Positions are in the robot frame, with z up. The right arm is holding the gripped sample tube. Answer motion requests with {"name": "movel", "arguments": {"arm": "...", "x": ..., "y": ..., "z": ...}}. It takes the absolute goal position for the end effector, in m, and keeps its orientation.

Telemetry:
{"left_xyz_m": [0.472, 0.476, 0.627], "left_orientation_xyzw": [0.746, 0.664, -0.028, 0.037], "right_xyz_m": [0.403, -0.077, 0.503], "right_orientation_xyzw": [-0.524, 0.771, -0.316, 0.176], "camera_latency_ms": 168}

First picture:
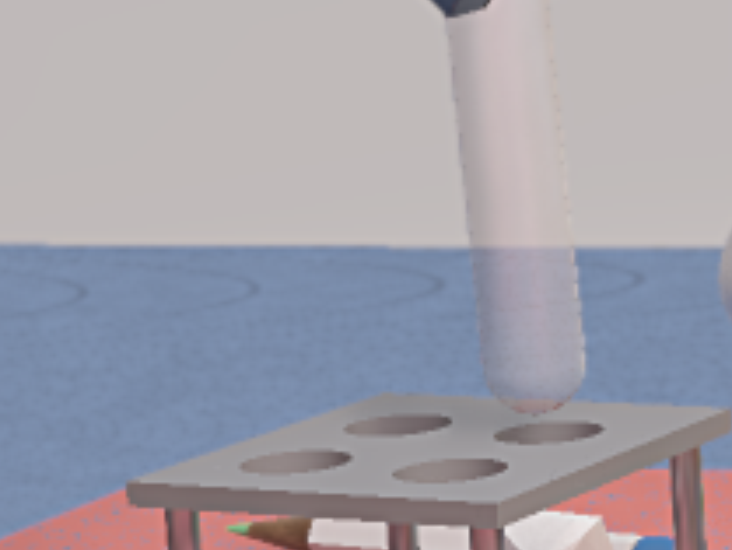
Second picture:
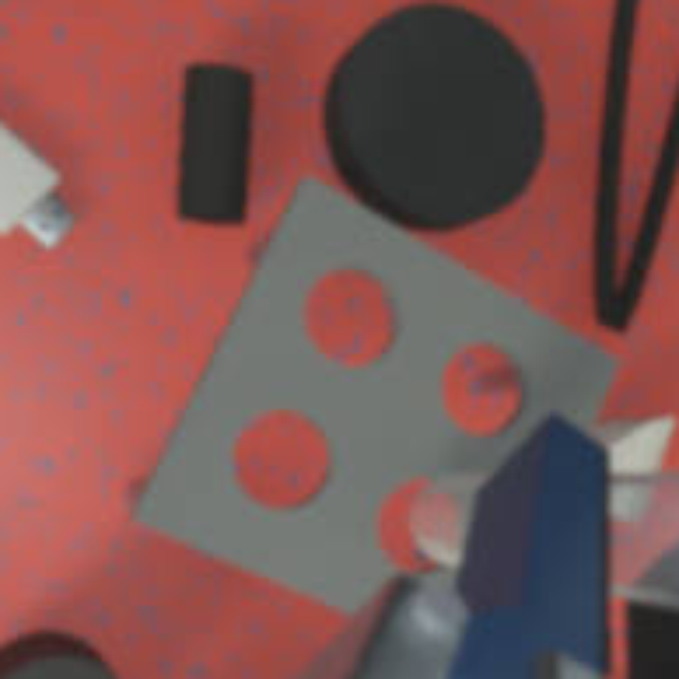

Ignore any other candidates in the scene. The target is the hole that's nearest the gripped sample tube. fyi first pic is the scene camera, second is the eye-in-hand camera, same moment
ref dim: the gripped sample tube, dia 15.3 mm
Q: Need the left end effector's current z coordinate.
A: 0.627 m
